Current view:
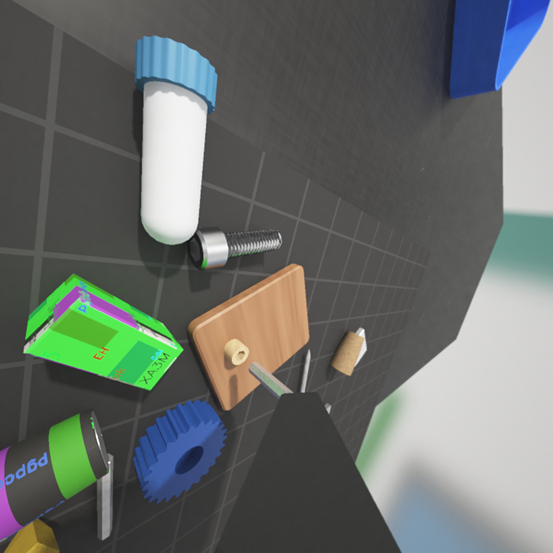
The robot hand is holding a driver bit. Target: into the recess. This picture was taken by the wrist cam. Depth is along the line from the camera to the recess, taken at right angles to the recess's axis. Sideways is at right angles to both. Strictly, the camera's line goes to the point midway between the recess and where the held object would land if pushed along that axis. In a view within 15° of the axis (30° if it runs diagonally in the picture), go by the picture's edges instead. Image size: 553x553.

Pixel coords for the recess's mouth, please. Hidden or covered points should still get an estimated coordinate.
(240, 355)
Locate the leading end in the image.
(252, 366)
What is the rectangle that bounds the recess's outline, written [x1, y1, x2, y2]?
[235, 350, 245, 360]
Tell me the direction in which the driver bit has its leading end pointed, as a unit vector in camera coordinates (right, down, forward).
[-0.66, -0.24, 0.72]
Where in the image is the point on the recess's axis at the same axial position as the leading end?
(252, 366)
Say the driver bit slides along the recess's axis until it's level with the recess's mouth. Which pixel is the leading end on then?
(240, 355)
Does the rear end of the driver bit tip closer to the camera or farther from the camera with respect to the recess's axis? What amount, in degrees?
3° closer
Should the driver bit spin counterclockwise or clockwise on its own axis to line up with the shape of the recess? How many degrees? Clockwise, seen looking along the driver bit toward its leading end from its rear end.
Unclear from this view: probably between 7° clockwise and 26° counterclockwise. I'd look again from closer, or from another side.
